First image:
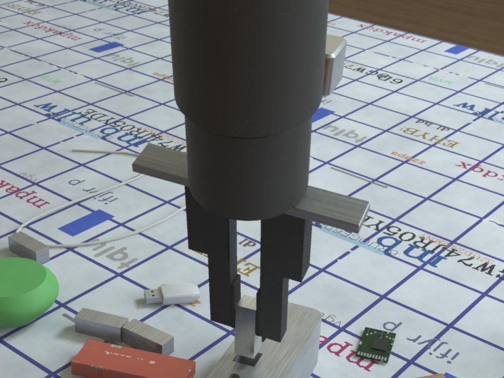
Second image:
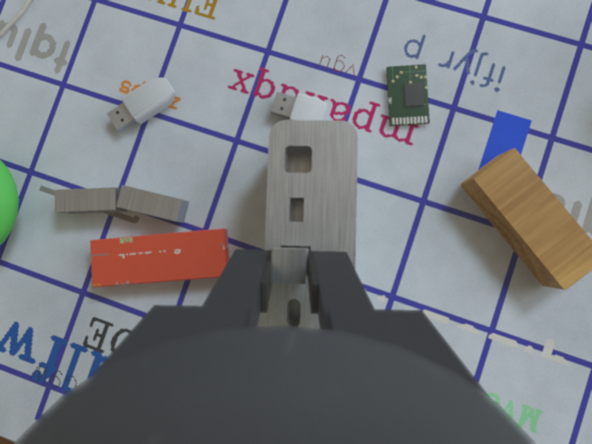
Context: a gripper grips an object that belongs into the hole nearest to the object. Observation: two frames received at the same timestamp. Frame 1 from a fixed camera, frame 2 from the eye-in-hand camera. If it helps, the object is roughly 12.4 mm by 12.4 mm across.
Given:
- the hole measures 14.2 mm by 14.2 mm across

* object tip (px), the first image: [247, 350]
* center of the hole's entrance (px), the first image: [247, 357]
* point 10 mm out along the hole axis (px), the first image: [248, 343]
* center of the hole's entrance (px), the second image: [295, 261]
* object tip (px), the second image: [294, 261]
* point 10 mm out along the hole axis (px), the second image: [293, 261]
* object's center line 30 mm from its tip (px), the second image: [289, 265]
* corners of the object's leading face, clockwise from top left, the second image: [281, 247], [308, 248], [308, 276], [280, 275]
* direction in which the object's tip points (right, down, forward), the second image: [0.06, 0.06, 1.00]
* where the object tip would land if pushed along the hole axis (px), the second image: [295, 261]
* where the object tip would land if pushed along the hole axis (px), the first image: [247, 357]
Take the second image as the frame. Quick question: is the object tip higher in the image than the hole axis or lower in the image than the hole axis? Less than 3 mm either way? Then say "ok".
ok
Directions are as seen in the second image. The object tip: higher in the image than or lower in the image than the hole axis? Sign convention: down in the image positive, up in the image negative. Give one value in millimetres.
0.2
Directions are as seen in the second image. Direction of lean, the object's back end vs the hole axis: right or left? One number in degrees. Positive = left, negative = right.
0
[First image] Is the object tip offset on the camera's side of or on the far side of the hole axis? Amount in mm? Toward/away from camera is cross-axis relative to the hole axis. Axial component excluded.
camera's side, 0.2 mm
